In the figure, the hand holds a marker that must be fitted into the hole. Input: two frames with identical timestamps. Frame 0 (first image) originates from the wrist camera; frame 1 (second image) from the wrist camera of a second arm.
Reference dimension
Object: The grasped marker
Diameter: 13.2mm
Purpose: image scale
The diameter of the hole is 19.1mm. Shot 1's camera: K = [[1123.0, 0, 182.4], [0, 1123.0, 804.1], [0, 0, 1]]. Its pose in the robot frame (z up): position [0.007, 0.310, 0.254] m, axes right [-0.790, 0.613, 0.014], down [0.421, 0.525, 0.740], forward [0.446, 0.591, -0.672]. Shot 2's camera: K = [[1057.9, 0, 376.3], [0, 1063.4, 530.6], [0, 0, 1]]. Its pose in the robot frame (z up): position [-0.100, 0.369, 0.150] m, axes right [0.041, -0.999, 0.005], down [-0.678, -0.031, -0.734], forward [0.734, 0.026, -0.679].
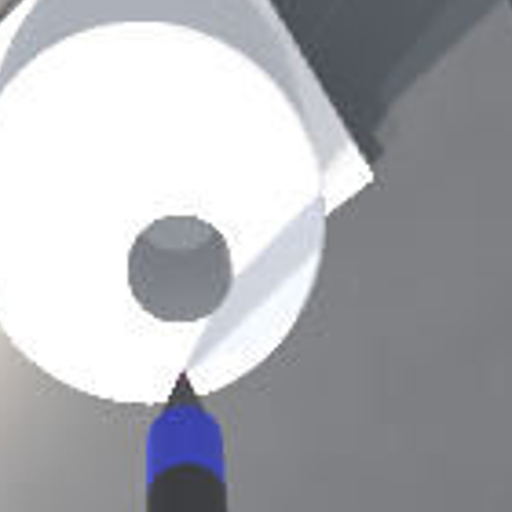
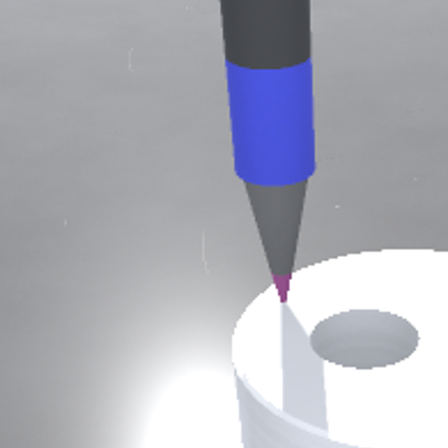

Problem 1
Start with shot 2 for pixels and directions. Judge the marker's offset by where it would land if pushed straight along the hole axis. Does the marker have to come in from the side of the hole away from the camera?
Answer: Yes
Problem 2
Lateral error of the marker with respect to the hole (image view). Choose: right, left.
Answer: Left
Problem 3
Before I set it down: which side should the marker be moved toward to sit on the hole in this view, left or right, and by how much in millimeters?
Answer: Right, 14 millimeters
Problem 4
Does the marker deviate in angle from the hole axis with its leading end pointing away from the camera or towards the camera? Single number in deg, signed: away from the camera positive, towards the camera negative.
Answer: 0
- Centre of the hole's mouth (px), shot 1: (179, 270)
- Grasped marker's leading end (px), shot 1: (182, 373)
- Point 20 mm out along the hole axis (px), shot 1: (181, 322)
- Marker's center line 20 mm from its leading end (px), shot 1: (184, 428)
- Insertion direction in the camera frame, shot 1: [-0.01, -0.74, 0.67]
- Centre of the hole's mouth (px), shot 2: (364, 337)
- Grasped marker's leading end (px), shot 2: (283, 300)
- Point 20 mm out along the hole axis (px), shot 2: (364, 229)
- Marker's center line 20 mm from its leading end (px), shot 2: (276, 195)
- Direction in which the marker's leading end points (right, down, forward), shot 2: [-0.01, 0.73, 0.68]
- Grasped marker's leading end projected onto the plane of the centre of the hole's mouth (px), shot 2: (283, 301)
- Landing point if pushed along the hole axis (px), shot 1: (182, 373)
